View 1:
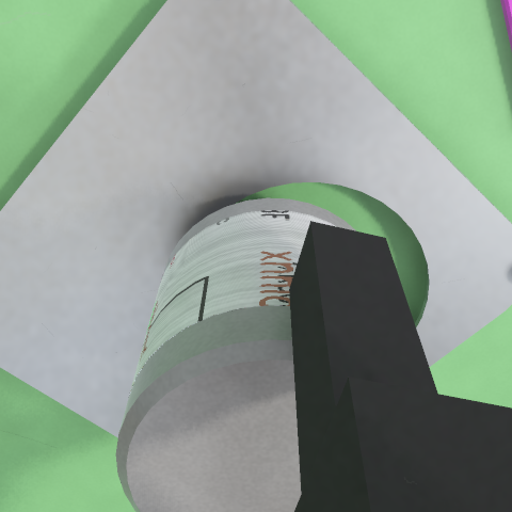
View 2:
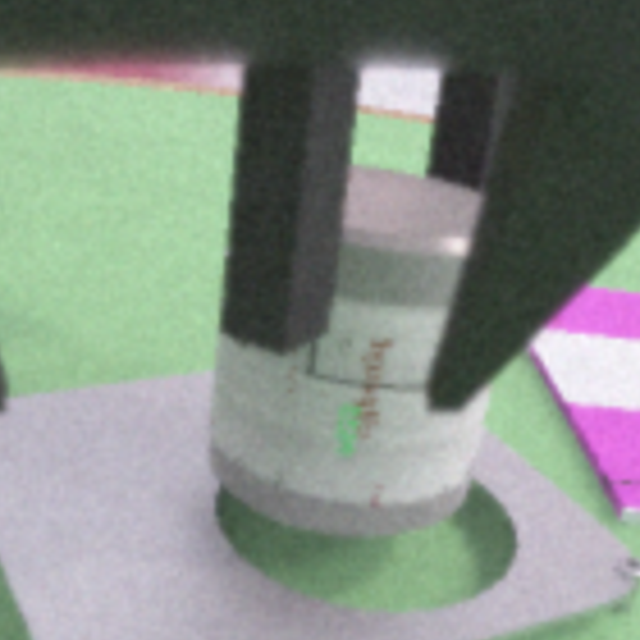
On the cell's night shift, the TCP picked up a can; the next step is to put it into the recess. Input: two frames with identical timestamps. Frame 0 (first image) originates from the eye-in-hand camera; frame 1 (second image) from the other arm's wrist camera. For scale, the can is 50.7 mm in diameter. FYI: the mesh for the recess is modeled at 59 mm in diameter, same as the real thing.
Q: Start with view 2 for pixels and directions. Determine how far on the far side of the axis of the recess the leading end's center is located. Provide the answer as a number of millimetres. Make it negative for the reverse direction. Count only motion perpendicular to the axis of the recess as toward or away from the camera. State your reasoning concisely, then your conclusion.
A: View 2: leading end at [336, 471], recess at [368, 514]
View 1: leading end at [272, 295], recess at [306, 295]
Let g be the gap along the axis, d the offset away from view 2's camera, and s the offset to the right in view 2
s ≈ -7.3 mm
In view 2 it looks 7.2 mm out along the axis: 0.84 g + 0.54 d + 0.01 s = 7.2
In view 1 it looks -0.5 mm out along the axis: 0.55 g - 0.83 d - 0.1 s = -0.5
Solving: g = 5.4 mm, d = 5.1 mm
Answer: 5.1
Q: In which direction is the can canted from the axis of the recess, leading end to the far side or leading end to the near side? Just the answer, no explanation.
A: near side
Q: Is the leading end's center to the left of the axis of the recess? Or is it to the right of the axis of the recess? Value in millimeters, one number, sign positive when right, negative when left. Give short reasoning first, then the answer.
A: Leading end at [336, 471], recess at [368, 514]
Gap along the axis ≈ 5.4 mm
Pushed straight in, it lands at [333, 494]
Its miss has a component of 37.6 px left
Scale that way ≈ 5.15 px/mm
Offset = 37.6 / 5.15 = 7.3 mm
Answer: -7.3
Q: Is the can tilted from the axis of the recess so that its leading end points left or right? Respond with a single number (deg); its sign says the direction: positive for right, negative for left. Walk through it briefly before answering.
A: Leading end at [336, 471]
50 mm back along its center line: [375, 221]
If it were straight, that would be at [371, 223]
The difference has a component of 3.2 px right
At about 5.79 px/mm, that's 3.2 / 5.79 = 0.6 mm
Its back end leans asin(0.6 / 50) = 1° that way, so its leading end points left
Answer: -1
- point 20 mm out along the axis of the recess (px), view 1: [310, 346]
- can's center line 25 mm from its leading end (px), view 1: [273, 362]
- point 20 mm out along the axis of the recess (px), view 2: [383, 423]
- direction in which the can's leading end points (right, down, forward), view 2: [-0.08, 0.85, 0.51]
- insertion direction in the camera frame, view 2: [-0.07, 0.84, 0.54]
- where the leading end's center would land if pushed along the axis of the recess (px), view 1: [272, 283]
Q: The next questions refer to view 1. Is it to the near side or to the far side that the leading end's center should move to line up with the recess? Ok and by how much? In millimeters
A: 3.8 mm to the far side
